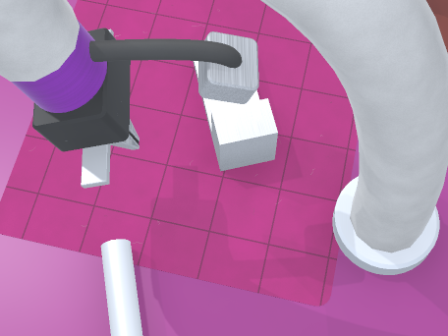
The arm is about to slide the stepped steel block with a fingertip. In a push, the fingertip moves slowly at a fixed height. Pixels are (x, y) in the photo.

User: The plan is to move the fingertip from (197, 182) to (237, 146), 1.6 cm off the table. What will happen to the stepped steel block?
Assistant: It slides, and turns counterclockwise by about 15° (seen from above).
